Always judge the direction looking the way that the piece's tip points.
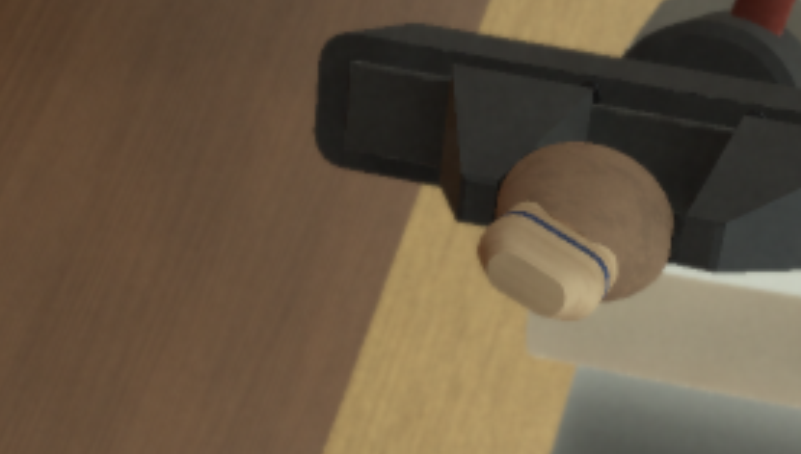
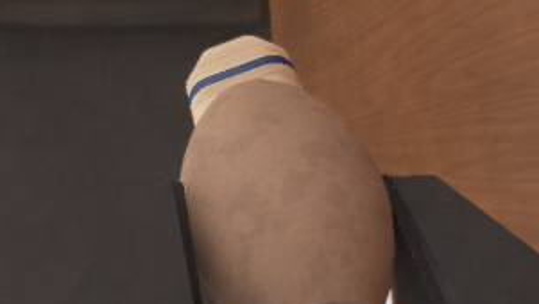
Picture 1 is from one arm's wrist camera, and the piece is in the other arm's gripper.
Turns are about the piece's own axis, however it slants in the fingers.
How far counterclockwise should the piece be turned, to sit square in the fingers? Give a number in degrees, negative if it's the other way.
-21
